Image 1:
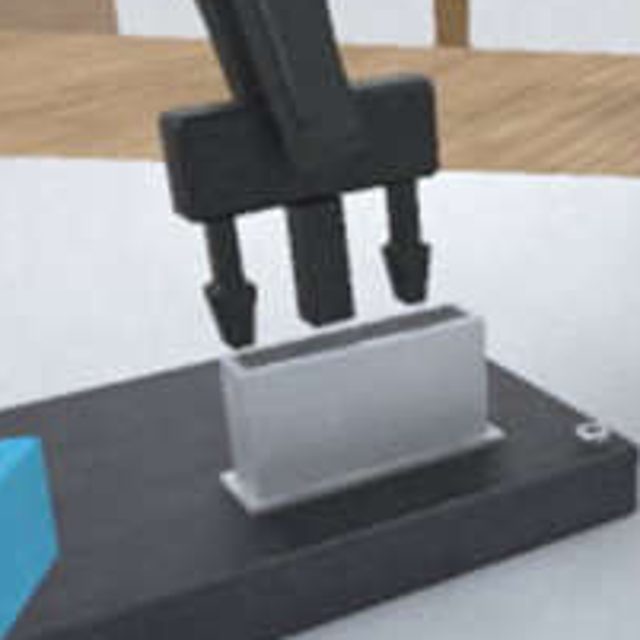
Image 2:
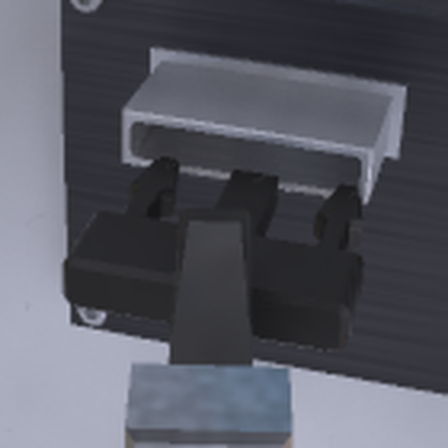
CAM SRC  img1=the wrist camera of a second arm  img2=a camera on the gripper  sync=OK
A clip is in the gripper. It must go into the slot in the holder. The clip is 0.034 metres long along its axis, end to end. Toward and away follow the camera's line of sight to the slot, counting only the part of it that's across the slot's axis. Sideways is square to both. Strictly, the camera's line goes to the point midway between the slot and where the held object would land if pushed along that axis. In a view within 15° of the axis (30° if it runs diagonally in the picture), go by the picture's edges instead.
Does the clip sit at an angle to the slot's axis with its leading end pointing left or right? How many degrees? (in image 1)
right, 1.3°
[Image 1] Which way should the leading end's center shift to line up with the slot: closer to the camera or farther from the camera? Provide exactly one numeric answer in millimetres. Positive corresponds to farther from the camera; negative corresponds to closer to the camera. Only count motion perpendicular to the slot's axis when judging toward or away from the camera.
-2
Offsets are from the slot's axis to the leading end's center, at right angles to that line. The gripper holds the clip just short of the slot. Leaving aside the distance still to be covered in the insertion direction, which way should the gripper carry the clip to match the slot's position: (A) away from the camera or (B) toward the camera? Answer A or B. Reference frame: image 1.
B
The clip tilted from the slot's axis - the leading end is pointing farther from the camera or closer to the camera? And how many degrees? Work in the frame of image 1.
farther, 0.1°
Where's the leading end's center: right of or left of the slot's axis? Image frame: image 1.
left
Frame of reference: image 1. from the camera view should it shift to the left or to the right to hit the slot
to the right
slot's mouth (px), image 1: (355, 335)
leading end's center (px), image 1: (327, 320)
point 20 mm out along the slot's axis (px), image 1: (344, 206)
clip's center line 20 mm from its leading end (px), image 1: (312, 192)
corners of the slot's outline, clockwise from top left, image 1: (231, 355), (450, 304), (471, 315), (248, 370)
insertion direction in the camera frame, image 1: [0.03, 0.89, 0.46]
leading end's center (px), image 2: (256, 186)
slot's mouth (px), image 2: (243, 157)
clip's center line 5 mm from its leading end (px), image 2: (249, 202)
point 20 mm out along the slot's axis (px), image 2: (208, 220)
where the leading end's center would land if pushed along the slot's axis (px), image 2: (259, 180)
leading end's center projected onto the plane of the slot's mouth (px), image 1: (328, 331)
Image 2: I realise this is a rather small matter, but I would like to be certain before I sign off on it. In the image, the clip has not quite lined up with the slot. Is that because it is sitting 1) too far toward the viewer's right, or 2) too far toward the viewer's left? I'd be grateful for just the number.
1
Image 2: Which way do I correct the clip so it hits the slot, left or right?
left
